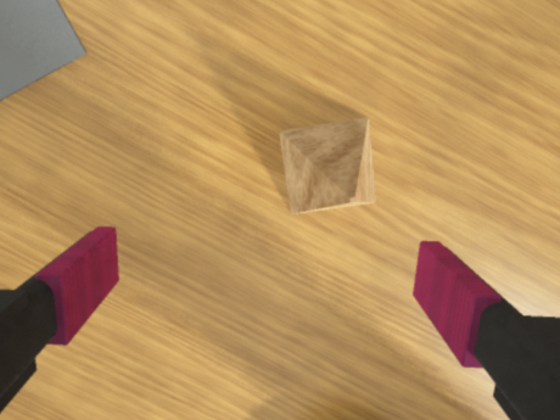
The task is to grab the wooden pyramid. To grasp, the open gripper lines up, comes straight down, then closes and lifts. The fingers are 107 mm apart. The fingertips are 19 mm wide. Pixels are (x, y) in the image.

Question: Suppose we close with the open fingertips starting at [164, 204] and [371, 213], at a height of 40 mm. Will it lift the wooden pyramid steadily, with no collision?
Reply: Yes
